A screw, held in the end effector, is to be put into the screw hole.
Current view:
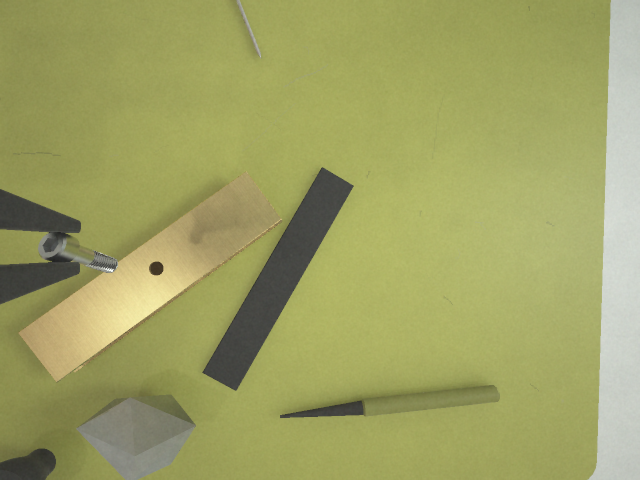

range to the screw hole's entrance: 19.2 cm
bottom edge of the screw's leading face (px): (110, 273)
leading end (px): (111, 265)
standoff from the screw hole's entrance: 44 mm
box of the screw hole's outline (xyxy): [148, 261, 163, 275]
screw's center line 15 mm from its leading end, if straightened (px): (87, 268)

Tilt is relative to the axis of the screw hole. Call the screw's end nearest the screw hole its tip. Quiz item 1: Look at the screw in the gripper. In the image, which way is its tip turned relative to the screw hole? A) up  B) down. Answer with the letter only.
B

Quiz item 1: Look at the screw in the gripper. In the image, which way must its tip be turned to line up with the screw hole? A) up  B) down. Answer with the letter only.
A
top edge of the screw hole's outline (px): (155, 261)
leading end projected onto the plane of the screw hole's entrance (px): (156, 261)
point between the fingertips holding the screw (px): (69, 247)

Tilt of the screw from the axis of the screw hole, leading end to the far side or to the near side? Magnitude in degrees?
near side, 10°
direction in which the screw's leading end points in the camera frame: [0.13, 0.31, 0.94]
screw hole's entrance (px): (156, 268)
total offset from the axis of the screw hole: 4 mm
